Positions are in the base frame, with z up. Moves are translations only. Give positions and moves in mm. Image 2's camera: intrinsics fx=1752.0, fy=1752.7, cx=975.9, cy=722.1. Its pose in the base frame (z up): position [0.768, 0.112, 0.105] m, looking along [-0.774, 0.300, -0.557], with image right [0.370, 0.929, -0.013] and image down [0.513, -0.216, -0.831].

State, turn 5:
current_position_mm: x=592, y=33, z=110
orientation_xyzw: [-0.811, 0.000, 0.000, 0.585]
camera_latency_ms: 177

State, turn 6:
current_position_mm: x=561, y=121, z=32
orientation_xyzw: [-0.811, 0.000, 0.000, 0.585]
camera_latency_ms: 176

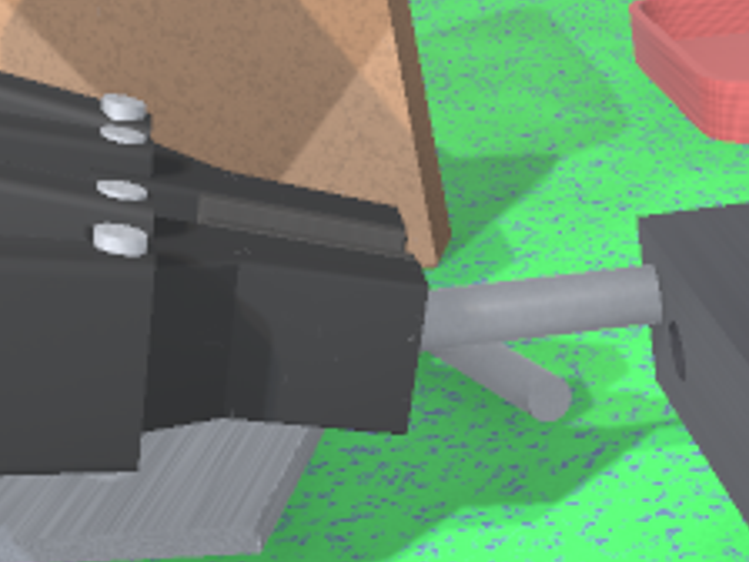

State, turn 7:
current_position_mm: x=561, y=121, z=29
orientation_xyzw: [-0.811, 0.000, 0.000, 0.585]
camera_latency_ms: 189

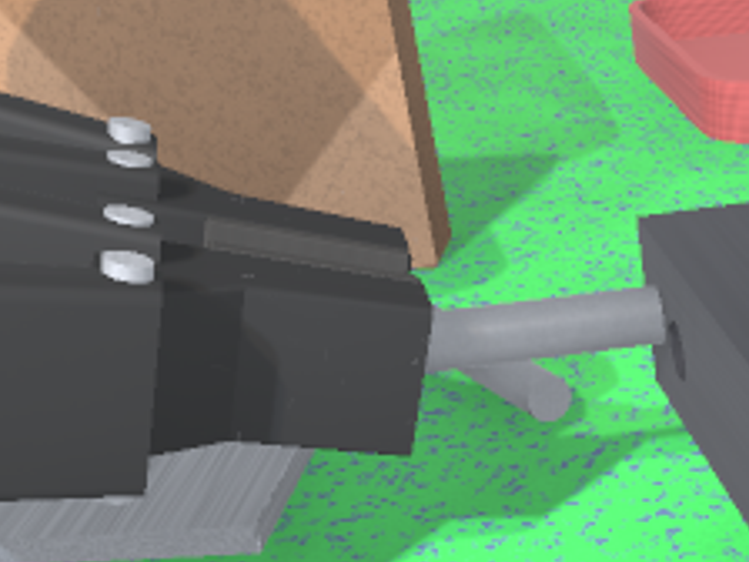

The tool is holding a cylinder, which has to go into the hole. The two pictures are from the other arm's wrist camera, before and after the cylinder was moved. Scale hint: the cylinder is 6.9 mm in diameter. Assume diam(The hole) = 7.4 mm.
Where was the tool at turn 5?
x=592, y=33, z=110
